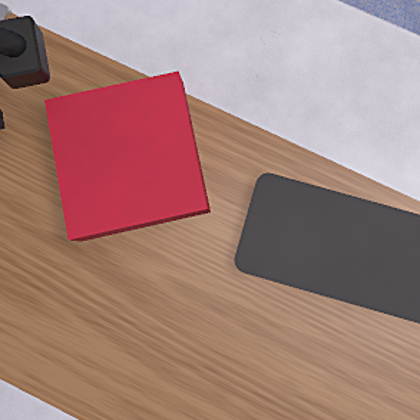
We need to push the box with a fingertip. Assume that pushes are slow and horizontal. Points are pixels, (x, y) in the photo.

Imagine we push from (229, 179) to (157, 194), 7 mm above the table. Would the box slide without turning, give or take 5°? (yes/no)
no
